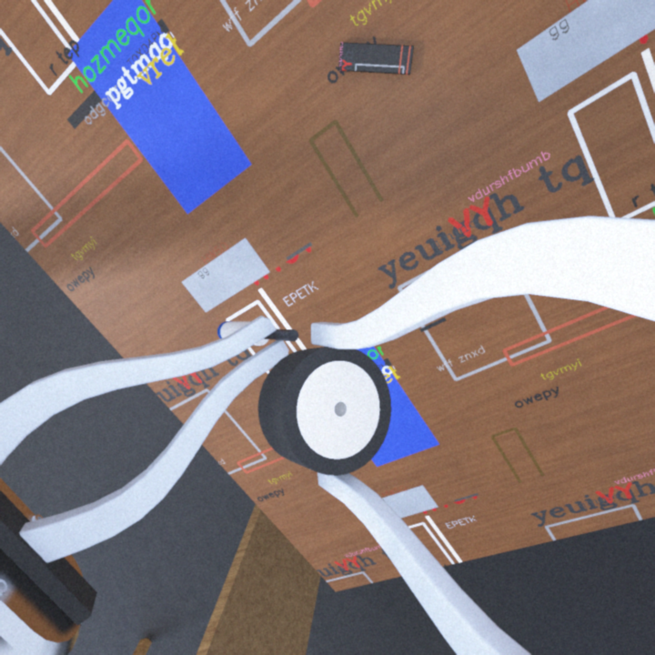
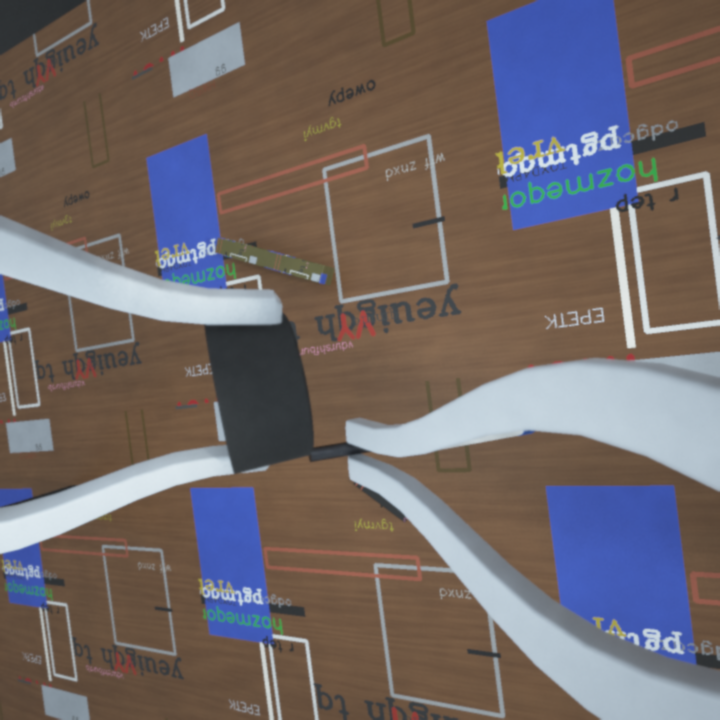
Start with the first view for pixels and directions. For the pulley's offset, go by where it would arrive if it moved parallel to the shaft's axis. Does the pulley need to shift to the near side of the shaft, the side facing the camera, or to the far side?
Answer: near

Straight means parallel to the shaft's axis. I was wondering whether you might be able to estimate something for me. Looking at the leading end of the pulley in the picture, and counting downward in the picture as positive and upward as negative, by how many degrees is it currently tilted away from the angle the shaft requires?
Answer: +6°

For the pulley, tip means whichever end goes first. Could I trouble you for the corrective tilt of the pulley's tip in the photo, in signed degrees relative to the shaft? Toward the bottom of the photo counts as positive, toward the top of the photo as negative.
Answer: -6°

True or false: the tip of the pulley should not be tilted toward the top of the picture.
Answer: False

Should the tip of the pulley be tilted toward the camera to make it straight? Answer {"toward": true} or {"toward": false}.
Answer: {"toward": true}

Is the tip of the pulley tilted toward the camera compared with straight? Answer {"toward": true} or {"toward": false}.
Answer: {"toward": false}

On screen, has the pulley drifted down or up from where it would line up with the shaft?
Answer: Down

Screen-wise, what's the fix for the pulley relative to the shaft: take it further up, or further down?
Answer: Take it further up on the screen.

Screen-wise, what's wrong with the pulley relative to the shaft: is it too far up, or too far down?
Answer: It's too far down on the screen.
